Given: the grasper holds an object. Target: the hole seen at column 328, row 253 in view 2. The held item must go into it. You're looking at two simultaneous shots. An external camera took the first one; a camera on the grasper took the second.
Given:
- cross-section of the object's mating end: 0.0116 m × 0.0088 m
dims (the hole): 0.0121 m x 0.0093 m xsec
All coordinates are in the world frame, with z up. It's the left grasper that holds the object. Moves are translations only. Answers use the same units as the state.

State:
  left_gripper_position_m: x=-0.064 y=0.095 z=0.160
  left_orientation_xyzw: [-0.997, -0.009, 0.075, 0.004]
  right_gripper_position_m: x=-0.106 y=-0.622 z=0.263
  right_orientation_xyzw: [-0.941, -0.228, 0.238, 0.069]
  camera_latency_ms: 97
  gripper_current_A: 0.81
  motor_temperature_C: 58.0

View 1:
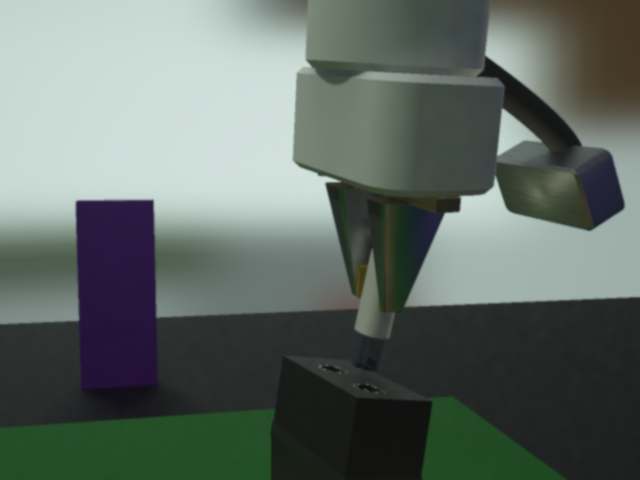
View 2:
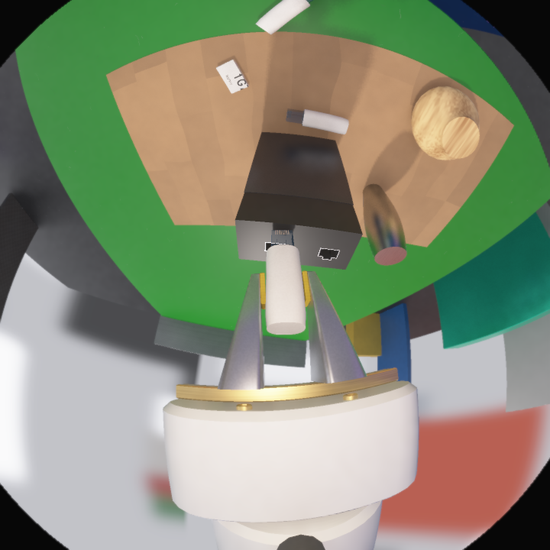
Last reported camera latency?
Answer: 97 ms
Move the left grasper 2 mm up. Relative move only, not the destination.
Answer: x=0.000 y=0.000 z=0.002
